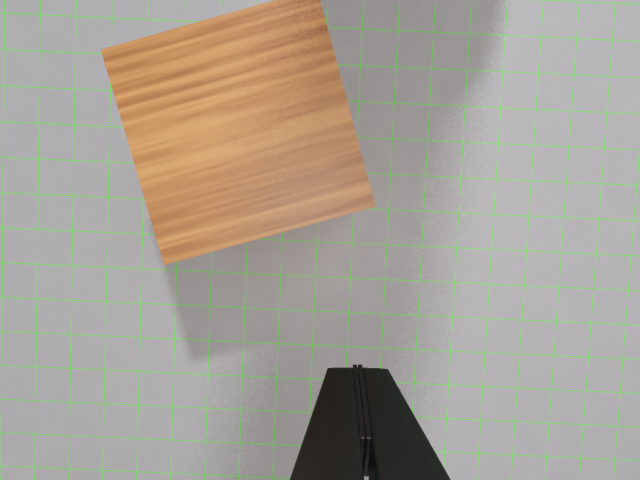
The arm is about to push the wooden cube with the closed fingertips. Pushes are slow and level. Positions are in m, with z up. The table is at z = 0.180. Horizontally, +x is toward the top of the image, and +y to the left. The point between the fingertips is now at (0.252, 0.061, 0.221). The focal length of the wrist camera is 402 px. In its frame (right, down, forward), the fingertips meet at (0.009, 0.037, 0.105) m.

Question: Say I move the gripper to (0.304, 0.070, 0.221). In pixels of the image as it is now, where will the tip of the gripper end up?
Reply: (320, 179)

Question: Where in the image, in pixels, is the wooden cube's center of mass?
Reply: (256, 148)

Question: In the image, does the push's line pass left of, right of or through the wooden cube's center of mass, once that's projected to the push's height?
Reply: Right of it

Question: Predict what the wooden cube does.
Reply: It slides, and turns counterclockwise by about 15° (seen from above).

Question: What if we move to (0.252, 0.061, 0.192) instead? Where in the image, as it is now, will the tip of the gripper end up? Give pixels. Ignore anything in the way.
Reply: (348, 347)

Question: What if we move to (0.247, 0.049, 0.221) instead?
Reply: (401, 399)

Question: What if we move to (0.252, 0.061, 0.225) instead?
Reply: (357, 388)
